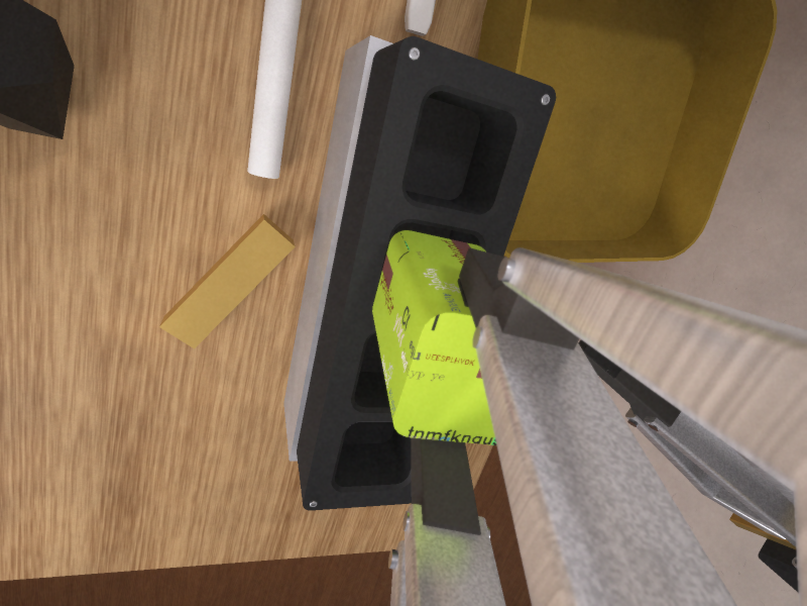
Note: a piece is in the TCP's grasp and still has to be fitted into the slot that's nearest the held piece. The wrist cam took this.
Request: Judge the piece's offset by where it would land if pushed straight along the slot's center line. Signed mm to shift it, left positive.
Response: -6 mm
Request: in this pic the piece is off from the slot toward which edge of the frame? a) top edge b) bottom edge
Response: a
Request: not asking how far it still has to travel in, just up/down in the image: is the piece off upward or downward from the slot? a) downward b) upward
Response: b
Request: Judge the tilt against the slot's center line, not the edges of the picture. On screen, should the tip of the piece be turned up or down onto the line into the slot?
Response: down
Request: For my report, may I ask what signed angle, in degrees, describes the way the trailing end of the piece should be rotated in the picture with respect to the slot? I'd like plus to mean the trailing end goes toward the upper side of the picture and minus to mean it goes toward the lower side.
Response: +2.6°
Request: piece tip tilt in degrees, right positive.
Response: 8.6
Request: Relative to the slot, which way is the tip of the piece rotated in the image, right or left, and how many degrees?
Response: Right, 8.6 degrees
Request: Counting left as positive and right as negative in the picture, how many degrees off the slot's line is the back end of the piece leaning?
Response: 8.6°
